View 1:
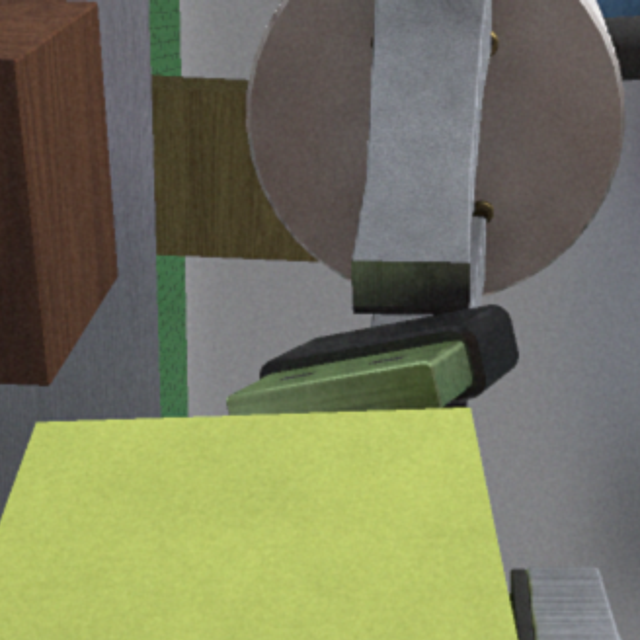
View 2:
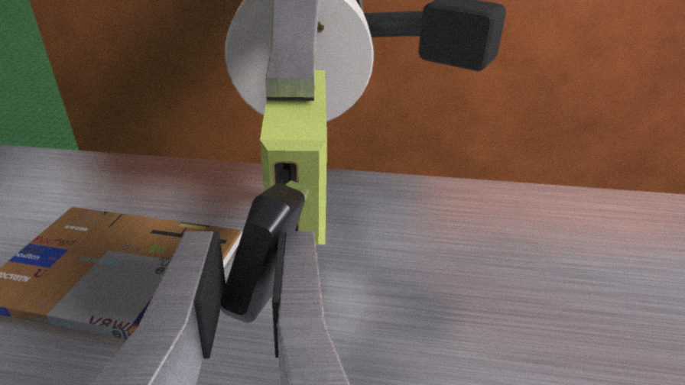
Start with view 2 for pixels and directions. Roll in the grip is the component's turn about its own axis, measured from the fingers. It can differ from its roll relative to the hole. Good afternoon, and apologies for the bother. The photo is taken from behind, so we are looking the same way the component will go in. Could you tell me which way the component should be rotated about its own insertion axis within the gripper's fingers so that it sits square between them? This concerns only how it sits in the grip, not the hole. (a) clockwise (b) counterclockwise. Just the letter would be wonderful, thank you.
b
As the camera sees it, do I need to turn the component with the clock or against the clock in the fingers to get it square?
against
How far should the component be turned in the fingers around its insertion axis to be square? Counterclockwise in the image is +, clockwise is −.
19°
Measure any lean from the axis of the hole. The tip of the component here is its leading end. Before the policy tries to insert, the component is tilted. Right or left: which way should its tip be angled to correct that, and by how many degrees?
Left, 14 degrees
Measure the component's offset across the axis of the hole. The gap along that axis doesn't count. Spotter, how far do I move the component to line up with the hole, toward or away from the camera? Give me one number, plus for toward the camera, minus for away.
-7 mm
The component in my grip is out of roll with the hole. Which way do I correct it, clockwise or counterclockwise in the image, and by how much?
Counterclockwise, by 16°.
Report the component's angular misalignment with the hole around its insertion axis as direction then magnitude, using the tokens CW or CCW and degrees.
CW 16
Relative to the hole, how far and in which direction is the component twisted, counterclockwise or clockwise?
It's twisted 16° clockwise.
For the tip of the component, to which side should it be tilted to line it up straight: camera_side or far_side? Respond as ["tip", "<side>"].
["tip", "camera_side"]
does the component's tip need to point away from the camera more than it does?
no
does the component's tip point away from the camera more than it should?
yes
